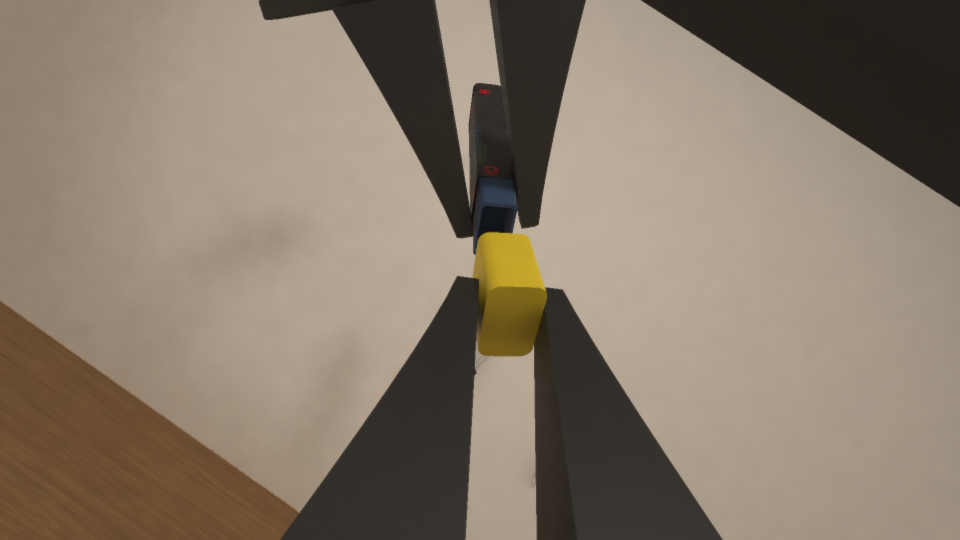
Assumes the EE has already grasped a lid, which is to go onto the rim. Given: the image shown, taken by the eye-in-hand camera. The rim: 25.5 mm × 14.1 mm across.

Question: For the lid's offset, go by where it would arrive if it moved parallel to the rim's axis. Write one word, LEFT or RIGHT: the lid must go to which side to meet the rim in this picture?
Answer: LEFT

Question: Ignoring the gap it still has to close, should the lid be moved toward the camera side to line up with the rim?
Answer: No

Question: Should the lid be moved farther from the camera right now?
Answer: Yes

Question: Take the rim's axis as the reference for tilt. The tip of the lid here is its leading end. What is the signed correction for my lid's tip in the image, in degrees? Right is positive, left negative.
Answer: 5°
